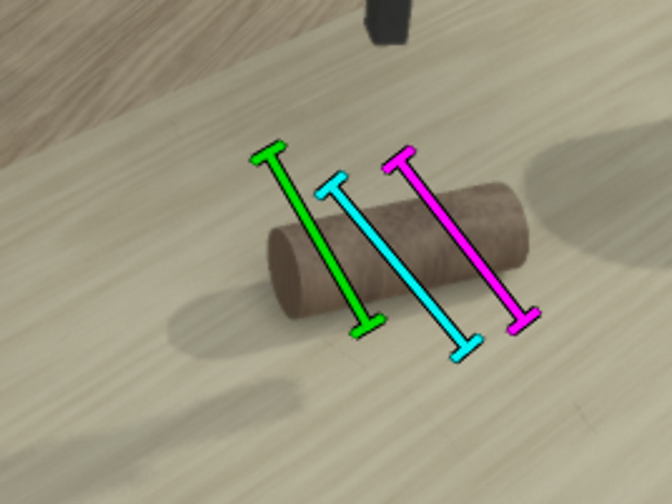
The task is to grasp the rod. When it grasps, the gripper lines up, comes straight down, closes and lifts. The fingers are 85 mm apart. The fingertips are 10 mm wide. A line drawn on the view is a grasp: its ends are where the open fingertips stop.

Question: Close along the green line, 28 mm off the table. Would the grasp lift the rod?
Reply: No
